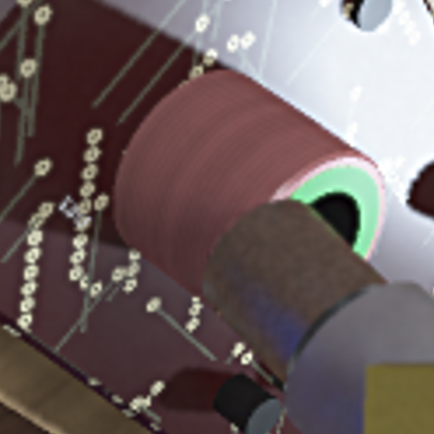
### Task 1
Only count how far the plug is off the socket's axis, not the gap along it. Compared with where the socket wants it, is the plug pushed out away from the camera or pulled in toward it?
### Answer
Pulled in
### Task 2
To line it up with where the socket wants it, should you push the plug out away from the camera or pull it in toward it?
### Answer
Push out
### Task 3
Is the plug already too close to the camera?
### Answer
Yes
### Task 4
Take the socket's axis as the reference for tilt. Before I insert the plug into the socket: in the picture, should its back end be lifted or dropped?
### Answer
Lifted
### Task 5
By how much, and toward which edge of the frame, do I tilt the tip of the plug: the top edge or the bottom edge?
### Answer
8° toward the bottom edge
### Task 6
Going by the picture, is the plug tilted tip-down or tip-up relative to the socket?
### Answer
tip-up
